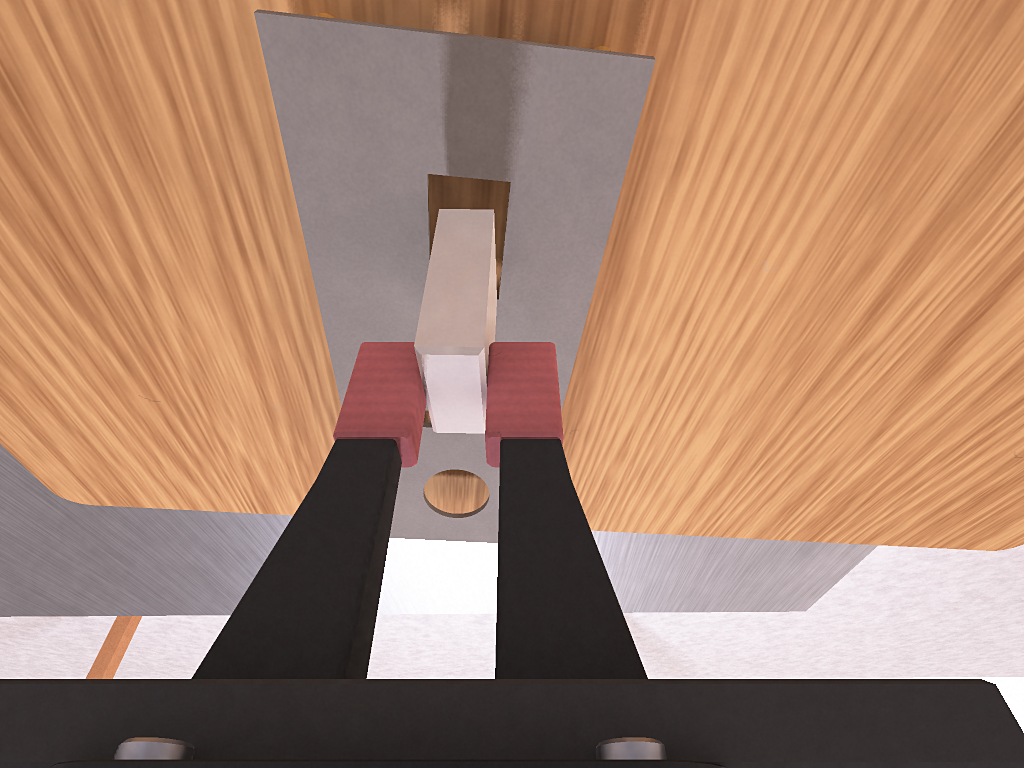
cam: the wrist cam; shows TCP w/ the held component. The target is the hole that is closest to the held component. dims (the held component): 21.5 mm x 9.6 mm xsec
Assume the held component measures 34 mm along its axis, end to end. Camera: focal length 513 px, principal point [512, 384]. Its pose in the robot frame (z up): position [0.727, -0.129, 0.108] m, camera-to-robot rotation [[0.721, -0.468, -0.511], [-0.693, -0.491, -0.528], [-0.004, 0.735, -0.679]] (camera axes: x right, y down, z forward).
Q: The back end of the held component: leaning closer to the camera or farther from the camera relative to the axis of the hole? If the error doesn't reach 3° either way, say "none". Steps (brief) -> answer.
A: Leading end at [470, 256]
30 mm back along its center line: [457, 377]
If it were straight, that would be at [459, 366]
The difference has a component of 11.7 px farther from the camera
At about 4.46 px/mm, that's 11.7 / 4.46 = 2.6 mm
Its back end leans asin(2.6 / 30) = 5° that way, so its leading end points closer to the camera
Answer: Farther
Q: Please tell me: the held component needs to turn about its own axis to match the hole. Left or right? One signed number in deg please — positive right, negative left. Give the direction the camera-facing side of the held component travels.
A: 6
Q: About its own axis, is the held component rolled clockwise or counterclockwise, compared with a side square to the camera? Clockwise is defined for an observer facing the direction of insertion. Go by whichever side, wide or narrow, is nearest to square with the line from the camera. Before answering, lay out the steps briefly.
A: Across its leading end, its midline runs from [450, 255] to [491, 256]
Square to the camera, that would run from [450, 253] to [491, 258]
So it's rolled about 9° counterclockwise
Answer: Counterclockwise
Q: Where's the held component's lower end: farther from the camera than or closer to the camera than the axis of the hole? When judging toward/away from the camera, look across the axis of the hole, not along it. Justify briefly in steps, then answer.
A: Leading end at [470, 256], hole at [466, 243]
Gap along the axis ≈ 5.7 mm
Pushed straight in, it lands at [472, 240]
Its miss has a component of 3.7 px closer to the camera
Scale that way ≈ 4.37 px/mm
Offset = 3.7 / 4.37 = 0.8 mm
Answer: Closer
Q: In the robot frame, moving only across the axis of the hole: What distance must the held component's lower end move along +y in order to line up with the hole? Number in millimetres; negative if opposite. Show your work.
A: Move right ≈ -1.1 mm, along [0.60, -0.80, 0.00]
Move farther from the camera ≈ 0.9 mm, along [-0.80, -0.60, 0.00]
y: -1.1 × -0.8 + 0.9 × -0.6 = 0.3 mm
Answer: 0.3
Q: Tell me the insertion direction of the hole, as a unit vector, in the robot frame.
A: [0.00, 0.00, -1.00]
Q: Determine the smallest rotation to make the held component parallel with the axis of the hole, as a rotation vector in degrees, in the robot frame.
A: [-3, 4, 0]
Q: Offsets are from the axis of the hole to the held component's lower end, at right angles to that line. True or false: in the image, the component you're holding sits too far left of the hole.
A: False
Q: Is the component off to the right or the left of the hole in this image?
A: The right
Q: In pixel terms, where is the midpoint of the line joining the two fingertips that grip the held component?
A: [459, 358]
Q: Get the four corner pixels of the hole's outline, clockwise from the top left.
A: [427, 173], [510, 182], [498, 299], [429, 293]
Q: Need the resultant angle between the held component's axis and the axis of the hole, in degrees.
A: 5°
